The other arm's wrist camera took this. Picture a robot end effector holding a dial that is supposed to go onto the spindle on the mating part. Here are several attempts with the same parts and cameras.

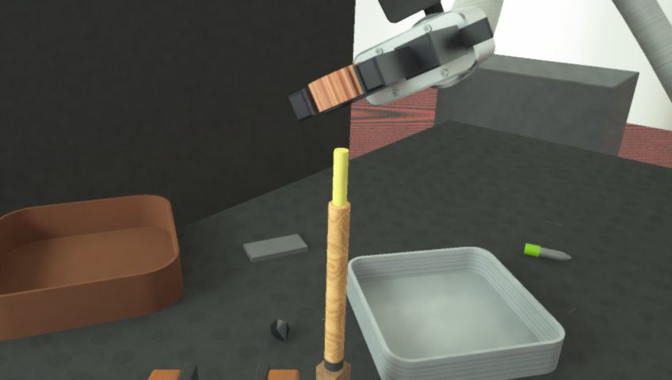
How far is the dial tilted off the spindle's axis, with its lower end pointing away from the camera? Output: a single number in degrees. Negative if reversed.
-13

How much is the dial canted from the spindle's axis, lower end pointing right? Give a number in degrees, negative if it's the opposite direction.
25

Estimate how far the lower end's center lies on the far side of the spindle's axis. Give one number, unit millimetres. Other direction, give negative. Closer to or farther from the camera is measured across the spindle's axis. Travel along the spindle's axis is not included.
3.7

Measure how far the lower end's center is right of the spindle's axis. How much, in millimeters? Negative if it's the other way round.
1.6
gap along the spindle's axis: 23.4 mm

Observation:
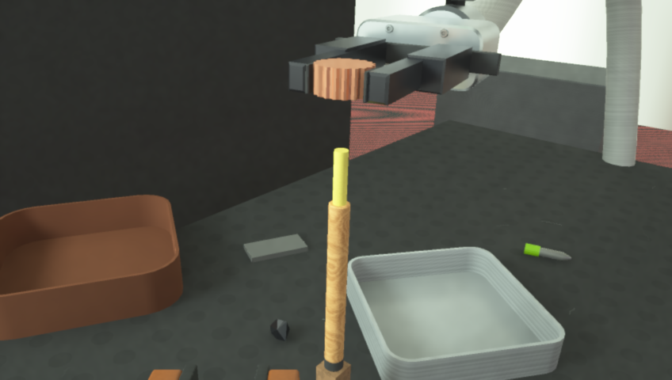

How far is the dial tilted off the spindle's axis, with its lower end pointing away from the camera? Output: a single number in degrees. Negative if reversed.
0

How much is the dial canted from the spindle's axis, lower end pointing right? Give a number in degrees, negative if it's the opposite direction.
0

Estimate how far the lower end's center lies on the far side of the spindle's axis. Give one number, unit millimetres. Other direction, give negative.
0.0

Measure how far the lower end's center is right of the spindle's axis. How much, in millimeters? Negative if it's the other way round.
0.0
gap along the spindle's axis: 27.6 mm

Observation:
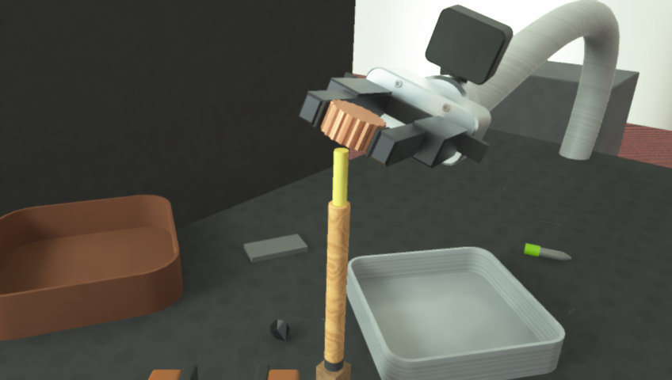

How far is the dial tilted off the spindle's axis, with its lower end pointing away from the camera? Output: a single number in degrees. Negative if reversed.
-1

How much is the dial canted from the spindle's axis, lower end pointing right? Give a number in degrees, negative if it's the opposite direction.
-21

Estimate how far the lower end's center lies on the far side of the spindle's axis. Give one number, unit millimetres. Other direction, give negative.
-1.5

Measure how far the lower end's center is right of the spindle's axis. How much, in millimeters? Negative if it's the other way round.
2.8
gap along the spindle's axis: 6.5 mm

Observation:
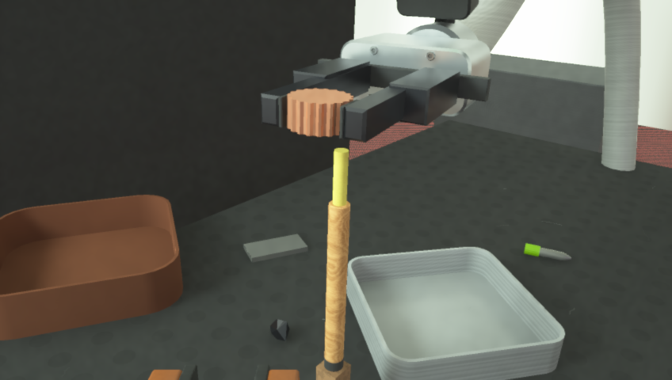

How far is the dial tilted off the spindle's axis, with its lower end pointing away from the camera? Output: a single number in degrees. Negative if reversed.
0

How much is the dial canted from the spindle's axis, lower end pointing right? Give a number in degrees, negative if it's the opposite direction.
-1

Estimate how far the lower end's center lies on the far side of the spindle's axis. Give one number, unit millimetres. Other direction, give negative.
-20.2

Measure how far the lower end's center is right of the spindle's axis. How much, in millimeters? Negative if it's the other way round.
-10.2
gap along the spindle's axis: 17.3 mm

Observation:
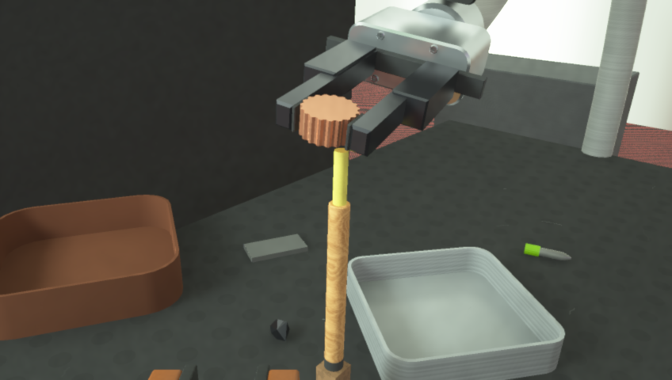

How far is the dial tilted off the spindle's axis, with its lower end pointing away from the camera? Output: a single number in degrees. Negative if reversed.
12

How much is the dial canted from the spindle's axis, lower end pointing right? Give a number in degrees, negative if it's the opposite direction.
-3

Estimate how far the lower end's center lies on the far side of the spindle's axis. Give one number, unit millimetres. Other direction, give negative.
3.6

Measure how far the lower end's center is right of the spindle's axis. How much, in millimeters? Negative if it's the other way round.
-6.8
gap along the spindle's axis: 7.4 mm

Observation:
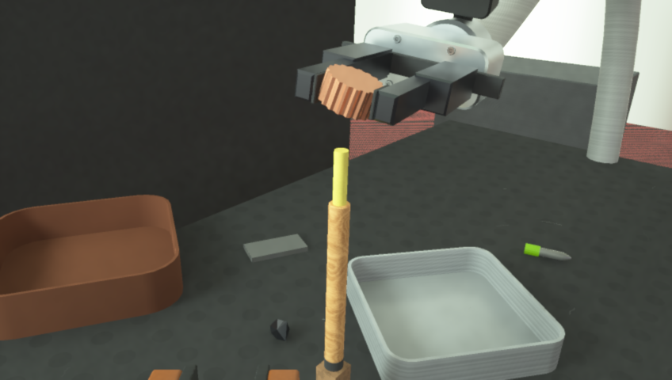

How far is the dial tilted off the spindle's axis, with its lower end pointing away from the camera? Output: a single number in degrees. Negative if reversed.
9

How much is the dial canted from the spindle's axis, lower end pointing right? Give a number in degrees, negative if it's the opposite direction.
-18

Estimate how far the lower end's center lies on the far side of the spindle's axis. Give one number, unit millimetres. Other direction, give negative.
-0.7

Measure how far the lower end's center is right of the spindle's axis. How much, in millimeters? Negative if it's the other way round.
1.6
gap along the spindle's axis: 22.3 mm
